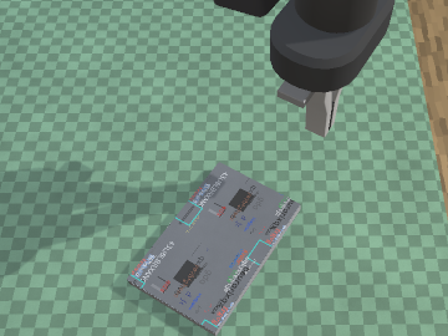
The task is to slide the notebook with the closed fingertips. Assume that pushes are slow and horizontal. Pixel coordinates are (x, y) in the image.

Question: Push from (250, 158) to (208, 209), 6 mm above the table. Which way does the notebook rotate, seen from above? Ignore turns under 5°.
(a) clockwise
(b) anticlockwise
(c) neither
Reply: b
